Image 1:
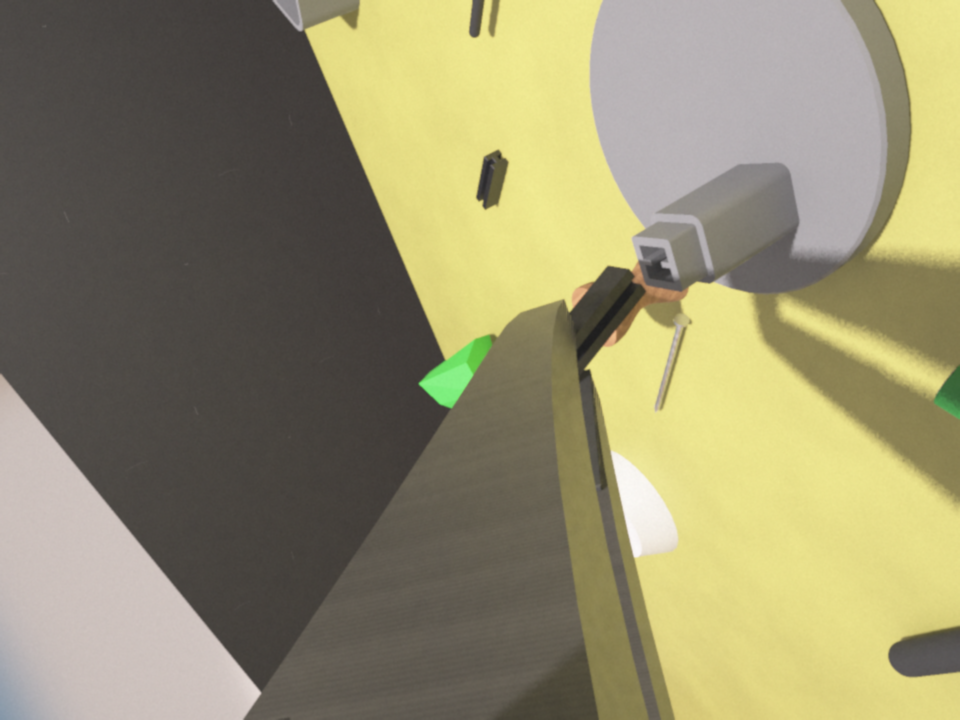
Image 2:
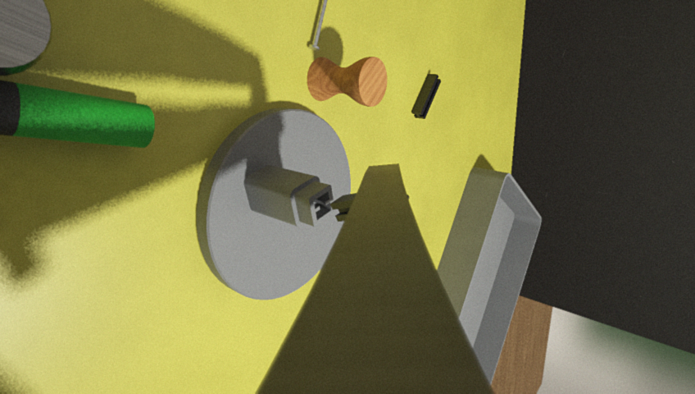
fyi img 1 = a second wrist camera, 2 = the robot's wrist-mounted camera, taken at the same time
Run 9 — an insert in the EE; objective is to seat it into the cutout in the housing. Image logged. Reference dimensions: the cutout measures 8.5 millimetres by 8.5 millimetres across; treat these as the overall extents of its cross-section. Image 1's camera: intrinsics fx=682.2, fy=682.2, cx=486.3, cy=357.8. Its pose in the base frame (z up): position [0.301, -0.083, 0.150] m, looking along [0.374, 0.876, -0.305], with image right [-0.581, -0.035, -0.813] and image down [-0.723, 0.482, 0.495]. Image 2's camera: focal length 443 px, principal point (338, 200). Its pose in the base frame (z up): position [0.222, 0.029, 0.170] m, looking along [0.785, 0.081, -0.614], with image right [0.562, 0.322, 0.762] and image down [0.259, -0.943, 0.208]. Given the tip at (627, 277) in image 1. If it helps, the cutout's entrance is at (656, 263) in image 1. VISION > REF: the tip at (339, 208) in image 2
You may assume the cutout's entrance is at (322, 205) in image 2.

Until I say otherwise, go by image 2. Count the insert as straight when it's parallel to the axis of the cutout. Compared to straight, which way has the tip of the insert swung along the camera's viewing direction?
Away from the camera

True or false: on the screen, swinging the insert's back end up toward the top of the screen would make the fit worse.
True

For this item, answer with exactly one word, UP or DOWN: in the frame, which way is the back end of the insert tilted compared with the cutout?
UP

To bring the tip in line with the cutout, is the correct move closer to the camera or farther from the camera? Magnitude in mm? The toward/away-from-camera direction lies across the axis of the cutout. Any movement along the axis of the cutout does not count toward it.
1.2 mm closer

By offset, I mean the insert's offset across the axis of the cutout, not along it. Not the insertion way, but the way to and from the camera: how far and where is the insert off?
1.2 mm too far from the camera
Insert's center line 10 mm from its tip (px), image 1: (600, 311)
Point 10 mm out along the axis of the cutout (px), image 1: (622, 284)
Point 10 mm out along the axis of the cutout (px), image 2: (342, 211)
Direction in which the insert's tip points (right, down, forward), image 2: [-0.66, 0.11, 0.74]
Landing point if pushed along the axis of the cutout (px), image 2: (325, 204)
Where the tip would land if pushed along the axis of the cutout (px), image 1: (651, 262)
